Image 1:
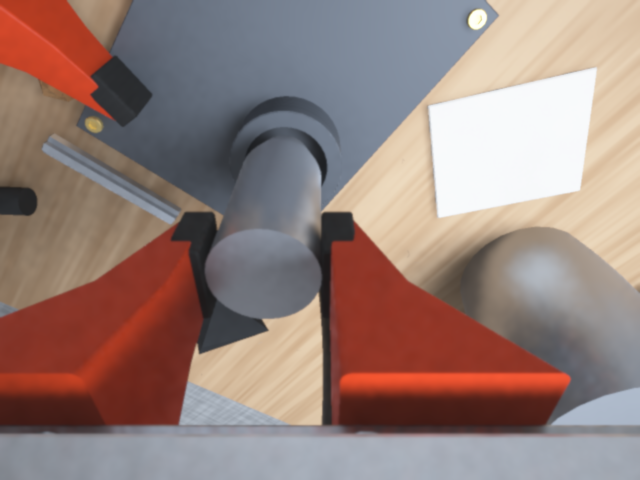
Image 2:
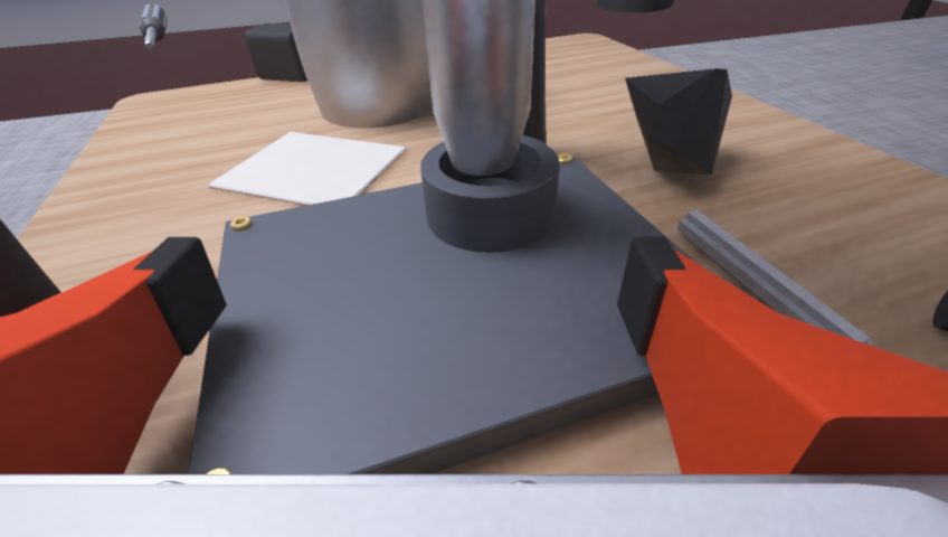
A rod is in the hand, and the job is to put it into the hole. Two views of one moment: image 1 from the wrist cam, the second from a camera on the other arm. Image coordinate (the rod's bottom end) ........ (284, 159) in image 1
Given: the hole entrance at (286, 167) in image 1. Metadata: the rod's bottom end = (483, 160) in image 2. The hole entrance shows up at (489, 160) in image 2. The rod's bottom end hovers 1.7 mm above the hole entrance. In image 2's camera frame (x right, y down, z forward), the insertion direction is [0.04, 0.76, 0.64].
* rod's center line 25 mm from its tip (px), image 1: (278, 193)
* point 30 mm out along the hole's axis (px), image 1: (279, 210)
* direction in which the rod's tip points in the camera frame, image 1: [0.00, -0.56, 0.83]
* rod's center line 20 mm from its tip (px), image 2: (481, 86)
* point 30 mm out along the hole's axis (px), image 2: (487, 46)
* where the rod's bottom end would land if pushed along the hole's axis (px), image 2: (483, 165)
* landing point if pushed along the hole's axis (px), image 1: (284, 157)
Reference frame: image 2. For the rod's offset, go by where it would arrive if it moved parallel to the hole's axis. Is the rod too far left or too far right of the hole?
left
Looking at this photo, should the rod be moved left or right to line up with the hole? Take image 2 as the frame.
It should be moved right.
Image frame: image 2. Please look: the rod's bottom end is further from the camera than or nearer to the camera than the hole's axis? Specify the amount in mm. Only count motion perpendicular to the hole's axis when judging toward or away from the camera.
3.3 mm nearer
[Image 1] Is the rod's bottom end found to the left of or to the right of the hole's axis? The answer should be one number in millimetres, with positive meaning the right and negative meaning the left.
-1.0
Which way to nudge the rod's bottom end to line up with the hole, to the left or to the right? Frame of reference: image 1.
right
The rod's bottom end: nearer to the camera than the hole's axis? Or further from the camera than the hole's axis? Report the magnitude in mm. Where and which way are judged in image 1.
3.6 mm nearer
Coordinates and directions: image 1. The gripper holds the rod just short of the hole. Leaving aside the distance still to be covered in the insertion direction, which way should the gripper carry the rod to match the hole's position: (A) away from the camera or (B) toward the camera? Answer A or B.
A
